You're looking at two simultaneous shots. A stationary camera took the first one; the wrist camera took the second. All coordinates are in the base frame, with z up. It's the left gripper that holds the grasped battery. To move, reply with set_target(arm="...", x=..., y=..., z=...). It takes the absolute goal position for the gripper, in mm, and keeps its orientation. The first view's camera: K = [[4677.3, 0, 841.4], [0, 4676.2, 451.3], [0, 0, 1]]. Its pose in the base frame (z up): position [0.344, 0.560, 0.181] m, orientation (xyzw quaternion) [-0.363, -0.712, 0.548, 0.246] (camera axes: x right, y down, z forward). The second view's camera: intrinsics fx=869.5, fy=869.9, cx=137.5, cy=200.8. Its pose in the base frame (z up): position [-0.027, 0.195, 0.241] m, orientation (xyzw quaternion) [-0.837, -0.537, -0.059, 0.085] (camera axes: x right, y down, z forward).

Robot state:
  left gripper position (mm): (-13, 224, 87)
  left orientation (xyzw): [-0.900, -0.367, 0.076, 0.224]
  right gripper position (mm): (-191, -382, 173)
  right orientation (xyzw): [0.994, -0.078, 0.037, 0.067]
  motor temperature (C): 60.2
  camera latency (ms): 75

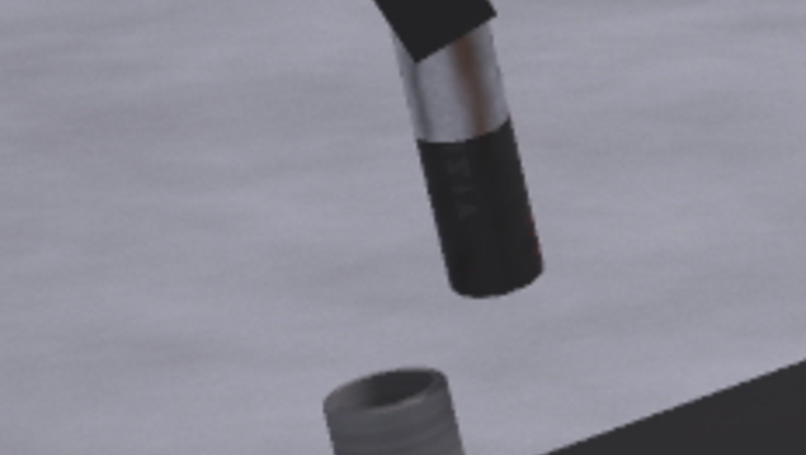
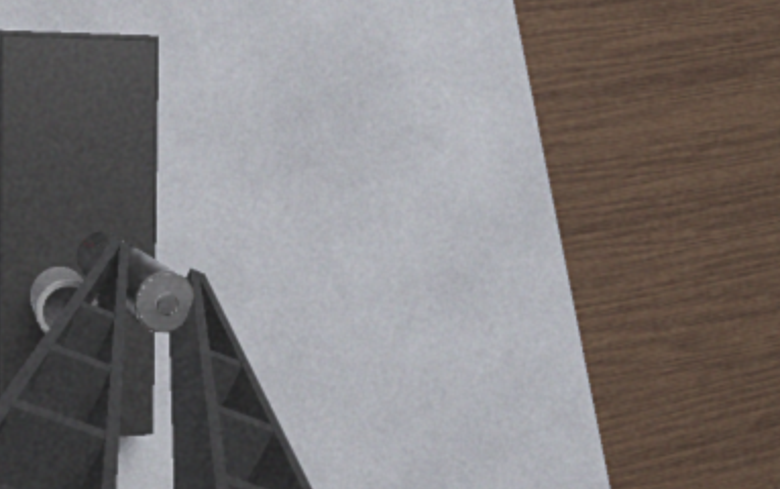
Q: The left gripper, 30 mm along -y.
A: set_target(arm="left", x=-13, y=194, z=87)

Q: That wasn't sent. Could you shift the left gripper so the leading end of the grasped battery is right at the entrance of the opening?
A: set_target(arm="left", x=-4, y=214, z=75)
